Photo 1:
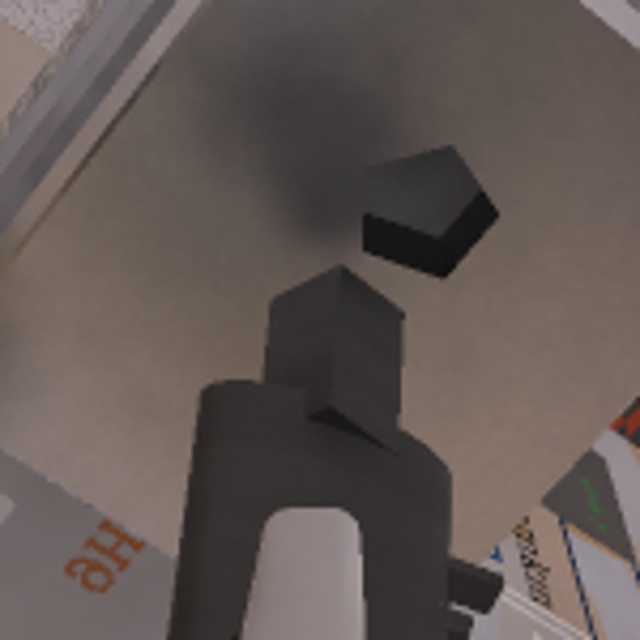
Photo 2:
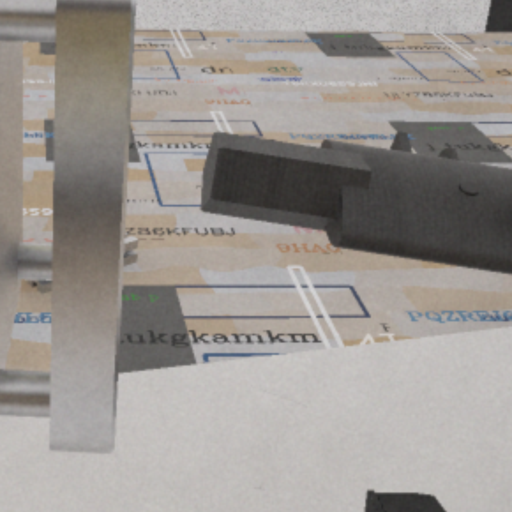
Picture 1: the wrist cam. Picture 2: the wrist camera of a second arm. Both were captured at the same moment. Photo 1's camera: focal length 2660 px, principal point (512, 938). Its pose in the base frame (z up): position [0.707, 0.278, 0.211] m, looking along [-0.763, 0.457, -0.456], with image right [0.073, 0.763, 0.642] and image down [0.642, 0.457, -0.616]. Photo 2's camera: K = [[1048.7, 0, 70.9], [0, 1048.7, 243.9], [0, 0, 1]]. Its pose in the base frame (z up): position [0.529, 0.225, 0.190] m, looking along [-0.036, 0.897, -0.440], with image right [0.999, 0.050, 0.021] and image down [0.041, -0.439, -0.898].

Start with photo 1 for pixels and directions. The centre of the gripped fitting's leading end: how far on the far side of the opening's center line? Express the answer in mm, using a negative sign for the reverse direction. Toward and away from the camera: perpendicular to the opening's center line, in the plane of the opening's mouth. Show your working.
Photo 1: leading end at (336, 320), opening at (425, 212)
Photo 2: leading end at (208, 171), opening at (128, 101)
Let g be the gap along the axis, d the offset away from photo 1's camera, and s the offset to the right in photo 1
s ≈ -6.7 mm
In photo 1 it looks 6.4 mm out along the axis: 0.42 g + 0.91 d + 0.04 s = 6.4
In photo 2 it looks 9.2 mm out along the axis: 1.0 g - 0.01 d - 0.01 s = 9.2
Solving: g = 9.2 mm, d = 3.1 mm
Answer: +3.1
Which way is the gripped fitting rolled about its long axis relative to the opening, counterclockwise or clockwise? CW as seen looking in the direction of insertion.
Counterclockwise
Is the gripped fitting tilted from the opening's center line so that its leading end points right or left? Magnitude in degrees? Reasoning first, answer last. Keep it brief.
Leading end at (336, 320)
10 mm back along its center line: (329, 406)
If it were straight, that would be at (340, 391)
The difference has a component of 11.5 px left
At about 15.24 px/mm, that's 11.5 / 15.24 = 0.8 mm
Its tail end leans asin(0.8 / 10) = 5° that way, so its leading end points right
Answer: Right, 5 deg
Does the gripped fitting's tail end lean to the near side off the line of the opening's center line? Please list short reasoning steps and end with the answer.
If it were straight, the gripped fitting would be seen about 27° from end-on
It's seen about 34° from end-on
Its tail end leans 34 - 27 = 7° to the far side, so its leading end points to the near side
Answer: No
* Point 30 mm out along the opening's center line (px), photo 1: (448, 423)
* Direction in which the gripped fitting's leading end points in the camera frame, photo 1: [0.00, -0.73, 0.69]
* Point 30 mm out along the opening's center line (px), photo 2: (403, 111)
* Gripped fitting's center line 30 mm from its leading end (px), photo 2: (473, 213)
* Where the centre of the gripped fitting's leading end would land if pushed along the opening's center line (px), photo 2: (125, 168)
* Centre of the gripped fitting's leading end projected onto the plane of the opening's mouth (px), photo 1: (333, 260)
